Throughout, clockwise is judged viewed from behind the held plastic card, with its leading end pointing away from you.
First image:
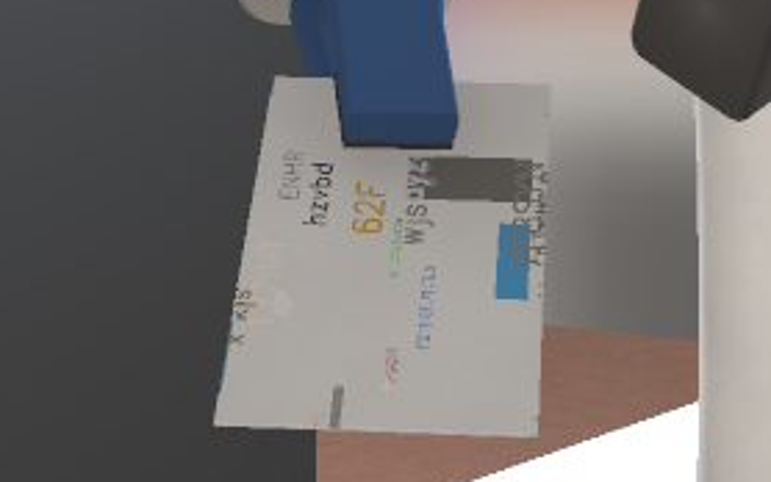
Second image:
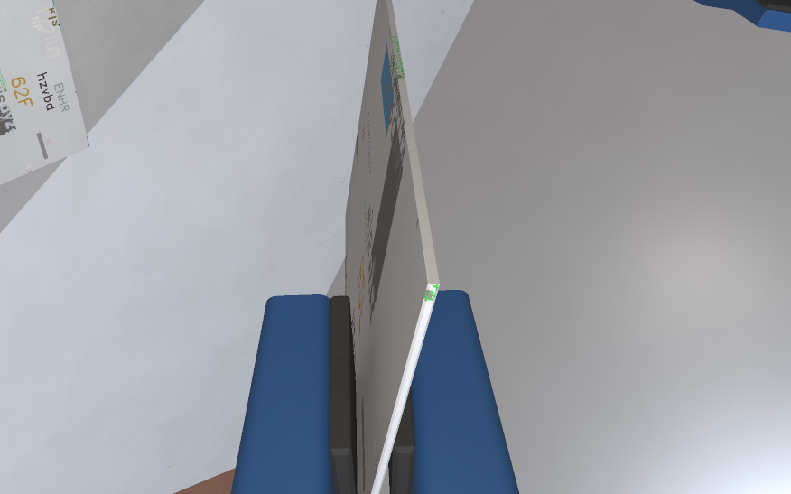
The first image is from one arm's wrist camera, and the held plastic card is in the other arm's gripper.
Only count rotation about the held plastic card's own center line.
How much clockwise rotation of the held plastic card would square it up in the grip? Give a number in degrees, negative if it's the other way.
-10
